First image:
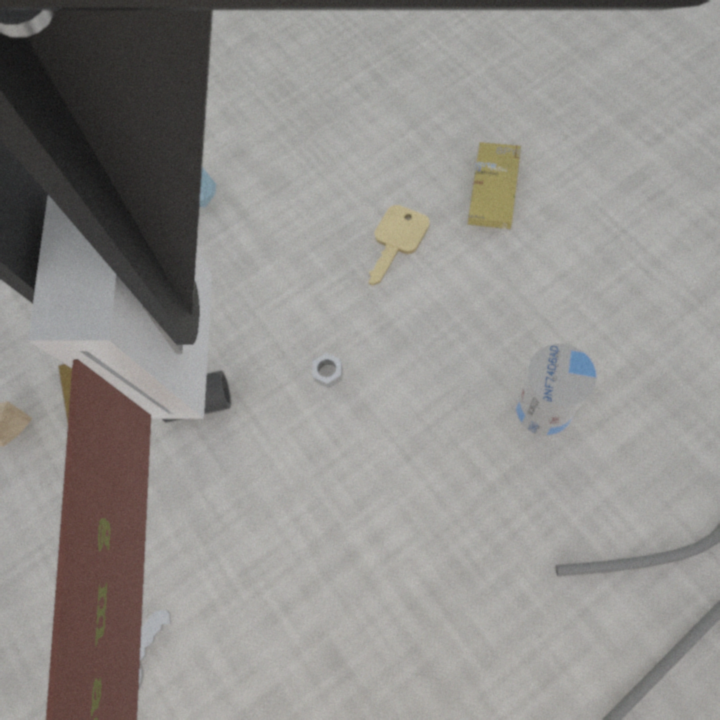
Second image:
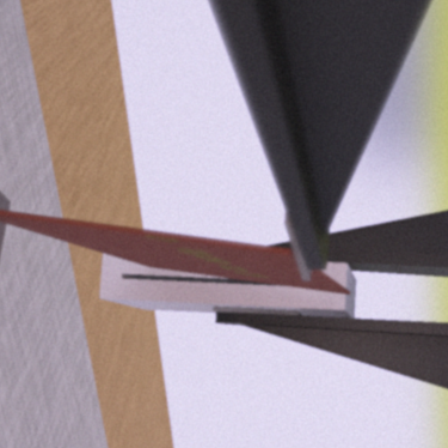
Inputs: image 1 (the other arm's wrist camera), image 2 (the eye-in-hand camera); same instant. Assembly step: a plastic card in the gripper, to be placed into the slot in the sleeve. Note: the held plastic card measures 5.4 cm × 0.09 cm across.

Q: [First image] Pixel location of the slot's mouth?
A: (136, 388)

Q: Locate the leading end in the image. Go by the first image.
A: (120, 392)

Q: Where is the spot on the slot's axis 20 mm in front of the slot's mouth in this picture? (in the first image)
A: (127, 489)

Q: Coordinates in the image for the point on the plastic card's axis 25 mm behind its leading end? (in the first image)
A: (112, 528)

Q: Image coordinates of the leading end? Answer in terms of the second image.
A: (249, 279)

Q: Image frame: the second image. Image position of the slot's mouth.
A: (223, 280)

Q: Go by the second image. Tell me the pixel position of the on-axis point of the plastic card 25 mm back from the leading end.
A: (224, 269)

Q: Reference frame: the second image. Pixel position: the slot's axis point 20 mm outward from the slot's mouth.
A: (204, 271)

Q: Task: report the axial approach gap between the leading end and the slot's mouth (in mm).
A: 2.4 mm

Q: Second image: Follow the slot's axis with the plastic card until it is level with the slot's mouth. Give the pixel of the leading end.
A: (251, 280)

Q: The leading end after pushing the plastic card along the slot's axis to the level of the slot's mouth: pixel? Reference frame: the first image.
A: (121, 379)

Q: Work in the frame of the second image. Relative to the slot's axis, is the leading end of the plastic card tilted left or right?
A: Right

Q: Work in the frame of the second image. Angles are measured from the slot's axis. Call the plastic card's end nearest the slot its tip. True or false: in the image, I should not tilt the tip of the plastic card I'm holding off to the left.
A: False

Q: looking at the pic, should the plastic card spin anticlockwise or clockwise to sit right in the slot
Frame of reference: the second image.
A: anticlockwise

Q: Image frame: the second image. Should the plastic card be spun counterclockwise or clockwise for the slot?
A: Counterclockwise

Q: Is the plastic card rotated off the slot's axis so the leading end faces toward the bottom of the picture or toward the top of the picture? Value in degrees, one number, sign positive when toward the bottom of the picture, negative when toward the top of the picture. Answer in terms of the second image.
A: -1

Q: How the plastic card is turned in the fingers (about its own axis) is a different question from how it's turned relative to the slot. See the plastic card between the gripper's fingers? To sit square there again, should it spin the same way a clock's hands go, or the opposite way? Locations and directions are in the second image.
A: It should spin the opposite way to a clock's hands, by 7°.

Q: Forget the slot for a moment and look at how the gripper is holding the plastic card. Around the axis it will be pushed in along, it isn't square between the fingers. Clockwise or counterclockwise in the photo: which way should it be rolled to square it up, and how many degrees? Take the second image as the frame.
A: counterclockwise, 7 degrees

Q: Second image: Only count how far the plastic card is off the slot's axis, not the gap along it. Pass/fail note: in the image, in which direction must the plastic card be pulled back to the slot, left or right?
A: Left

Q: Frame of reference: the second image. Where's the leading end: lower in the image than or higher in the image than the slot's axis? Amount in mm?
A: Higher, 0.1 mm

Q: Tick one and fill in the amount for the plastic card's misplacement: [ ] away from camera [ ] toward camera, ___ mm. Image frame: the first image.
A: Toward camera, 7.0 mm

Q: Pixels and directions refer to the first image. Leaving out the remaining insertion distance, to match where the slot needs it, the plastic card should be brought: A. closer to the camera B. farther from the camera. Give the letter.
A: B

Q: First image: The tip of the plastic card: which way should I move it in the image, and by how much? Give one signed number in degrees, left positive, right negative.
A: -2°

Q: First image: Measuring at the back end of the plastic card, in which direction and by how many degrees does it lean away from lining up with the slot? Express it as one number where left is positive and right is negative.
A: -2°
